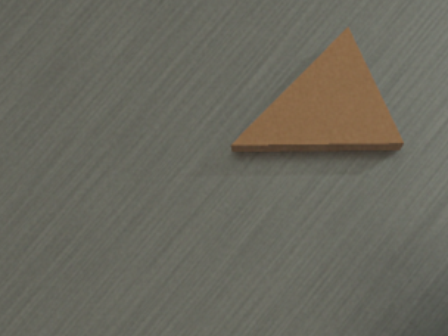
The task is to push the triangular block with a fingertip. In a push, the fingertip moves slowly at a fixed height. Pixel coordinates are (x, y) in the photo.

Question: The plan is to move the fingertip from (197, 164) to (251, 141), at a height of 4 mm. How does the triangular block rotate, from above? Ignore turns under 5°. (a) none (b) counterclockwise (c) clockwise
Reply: a
